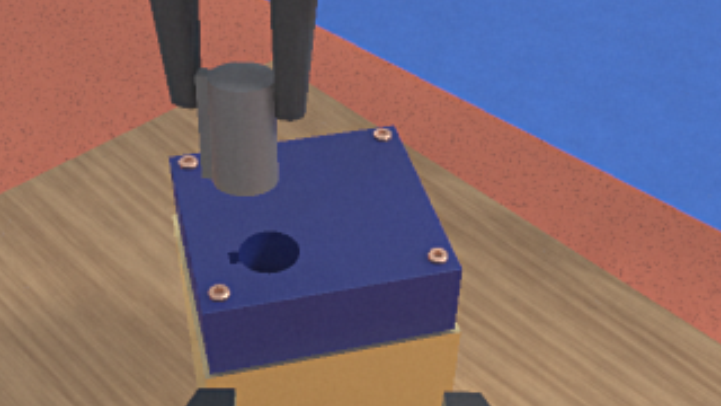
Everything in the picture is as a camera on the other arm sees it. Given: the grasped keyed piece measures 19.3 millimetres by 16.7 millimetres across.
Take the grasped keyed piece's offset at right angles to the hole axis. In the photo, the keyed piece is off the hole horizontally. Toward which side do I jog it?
The right side
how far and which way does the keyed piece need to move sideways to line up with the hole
5.0 mm right
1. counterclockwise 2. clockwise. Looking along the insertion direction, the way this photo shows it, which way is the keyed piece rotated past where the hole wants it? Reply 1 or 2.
2
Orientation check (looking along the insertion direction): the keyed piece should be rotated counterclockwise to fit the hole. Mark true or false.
True
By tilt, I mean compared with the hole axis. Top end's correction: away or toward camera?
toward
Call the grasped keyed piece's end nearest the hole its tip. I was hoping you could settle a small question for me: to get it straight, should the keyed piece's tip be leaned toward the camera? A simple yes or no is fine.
No
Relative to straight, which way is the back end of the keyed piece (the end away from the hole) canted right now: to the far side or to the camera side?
Far side
